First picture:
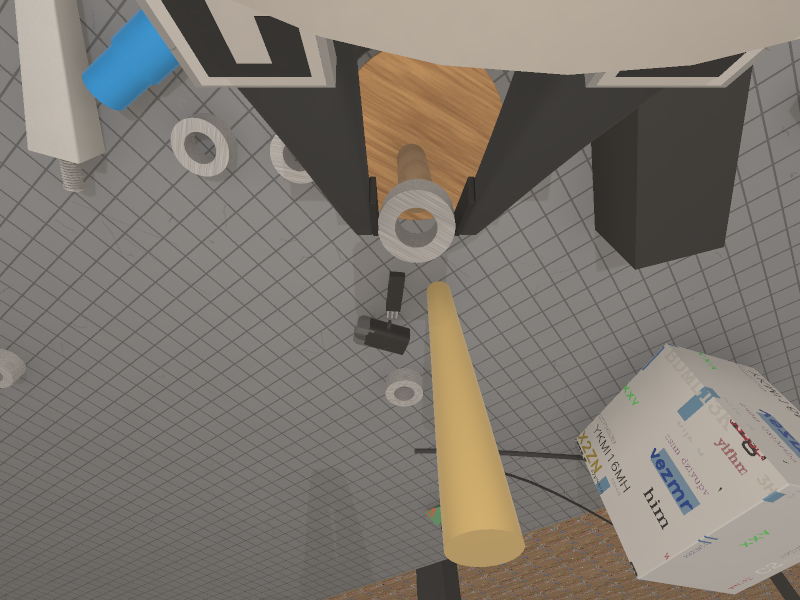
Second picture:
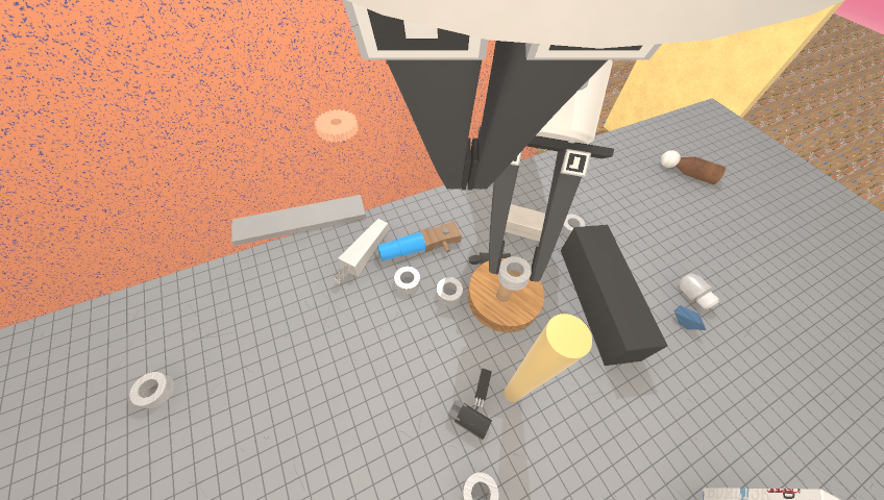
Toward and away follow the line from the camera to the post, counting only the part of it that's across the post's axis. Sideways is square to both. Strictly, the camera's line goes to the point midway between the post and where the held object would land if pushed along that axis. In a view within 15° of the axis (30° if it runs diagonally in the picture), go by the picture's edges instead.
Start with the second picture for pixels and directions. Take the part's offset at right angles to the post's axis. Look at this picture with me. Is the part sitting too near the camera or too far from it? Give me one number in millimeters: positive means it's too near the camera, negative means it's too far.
+6 mm
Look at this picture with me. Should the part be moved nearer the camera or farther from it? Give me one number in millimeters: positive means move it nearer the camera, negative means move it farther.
-6 mm
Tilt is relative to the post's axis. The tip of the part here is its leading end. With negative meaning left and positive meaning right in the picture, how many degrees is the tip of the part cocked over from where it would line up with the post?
5.2°
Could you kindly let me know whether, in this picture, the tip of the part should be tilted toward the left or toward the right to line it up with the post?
The tip should be tilted toward the left.
